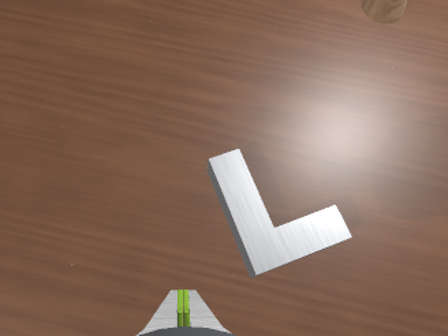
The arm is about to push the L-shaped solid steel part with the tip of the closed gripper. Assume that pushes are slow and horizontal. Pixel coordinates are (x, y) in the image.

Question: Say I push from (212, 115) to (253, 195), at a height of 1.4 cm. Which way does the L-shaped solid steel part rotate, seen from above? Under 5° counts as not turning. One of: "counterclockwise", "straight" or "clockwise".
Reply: straight
